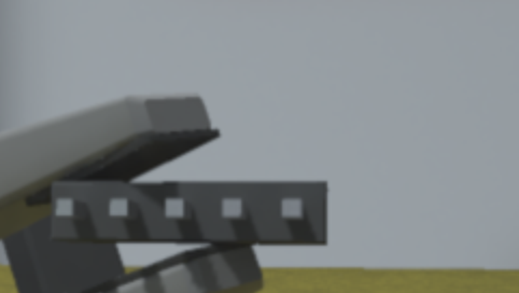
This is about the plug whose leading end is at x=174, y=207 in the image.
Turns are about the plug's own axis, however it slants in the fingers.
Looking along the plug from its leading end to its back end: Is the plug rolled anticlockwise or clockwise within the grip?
Clockwise
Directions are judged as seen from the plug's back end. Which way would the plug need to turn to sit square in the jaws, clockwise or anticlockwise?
Clockwise
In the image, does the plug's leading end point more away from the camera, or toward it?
Toward
